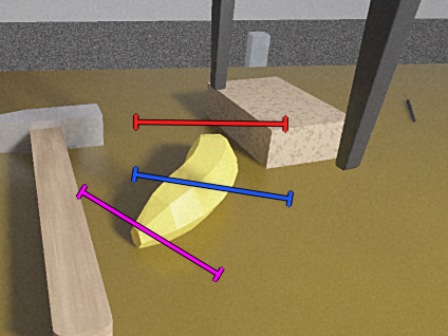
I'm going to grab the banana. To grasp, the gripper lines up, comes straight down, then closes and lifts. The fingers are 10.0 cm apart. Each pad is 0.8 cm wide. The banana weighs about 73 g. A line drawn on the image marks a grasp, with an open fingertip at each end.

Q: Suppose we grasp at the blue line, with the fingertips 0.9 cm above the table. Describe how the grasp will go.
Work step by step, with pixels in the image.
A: Open fingertips: [134, 174] and [289, 198]
Way in: clear.
The fingers overlap it by 2.2 cm from their tips.
Width at the pads: 3.5 cm
Once gripped, the pads press on it about 5° from head-on.
Weight: about 73 g
Center of mass: [198, 178], 0.2 cm horizontally from the middle of where it's gripped
The pads can hold that.
Answer: It's held firmly, and lifts cleanly.
